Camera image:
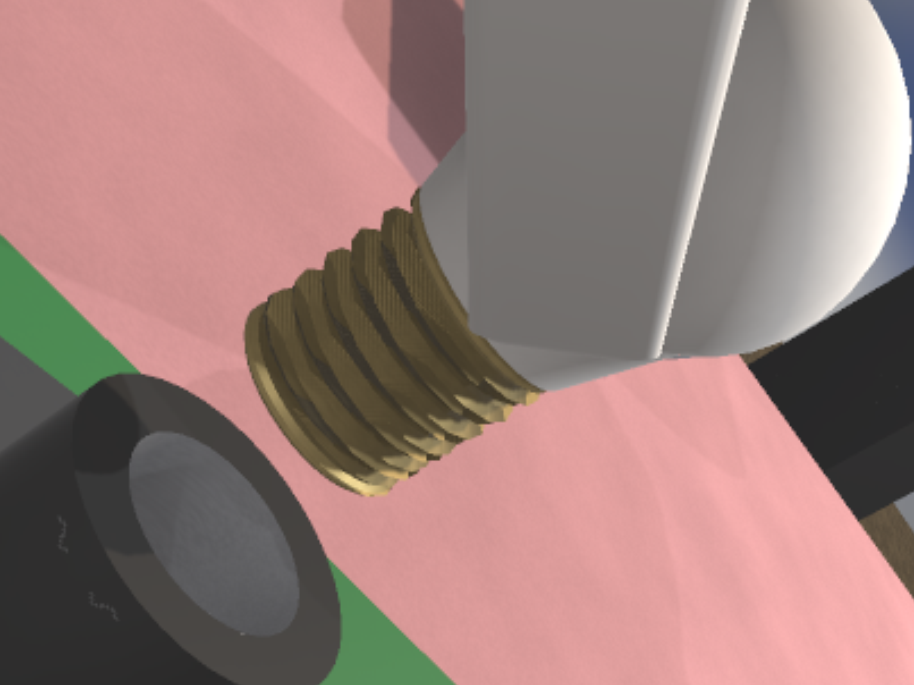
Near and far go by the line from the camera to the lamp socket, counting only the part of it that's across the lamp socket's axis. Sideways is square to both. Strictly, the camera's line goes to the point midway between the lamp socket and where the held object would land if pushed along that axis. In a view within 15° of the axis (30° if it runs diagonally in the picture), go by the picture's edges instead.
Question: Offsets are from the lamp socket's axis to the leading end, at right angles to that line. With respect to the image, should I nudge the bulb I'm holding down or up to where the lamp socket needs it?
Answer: down
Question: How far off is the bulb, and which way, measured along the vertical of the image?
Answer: 3.4 mm toward the top
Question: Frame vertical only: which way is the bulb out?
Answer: Toward the top
